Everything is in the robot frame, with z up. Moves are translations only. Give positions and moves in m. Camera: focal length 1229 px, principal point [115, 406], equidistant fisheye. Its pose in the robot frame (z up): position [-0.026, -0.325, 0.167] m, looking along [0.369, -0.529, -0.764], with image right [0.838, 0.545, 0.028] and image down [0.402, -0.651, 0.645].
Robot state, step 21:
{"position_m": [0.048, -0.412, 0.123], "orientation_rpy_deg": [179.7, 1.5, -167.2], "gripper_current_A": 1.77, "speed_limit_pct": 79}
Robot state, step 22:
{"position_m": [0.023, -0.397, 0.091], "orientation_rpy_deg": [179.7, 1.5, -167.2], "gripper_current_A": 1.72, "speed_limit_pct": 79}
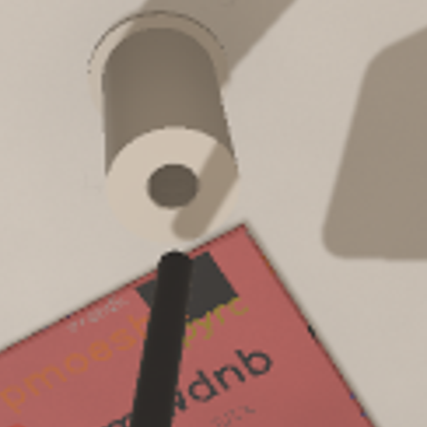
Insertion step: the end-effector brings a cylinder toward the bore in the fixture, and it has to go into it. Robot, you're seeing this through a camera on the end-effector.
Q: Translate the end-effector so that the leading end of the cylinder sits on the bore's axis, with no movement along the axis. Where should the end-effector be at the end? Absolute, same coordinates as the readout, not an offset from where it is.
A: [0.018, -0.390, 0.091]
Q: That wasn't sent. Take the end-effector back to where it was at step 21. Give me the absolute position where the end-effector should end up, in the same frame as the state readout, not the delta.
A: [0.048, -0.412, 0.123]
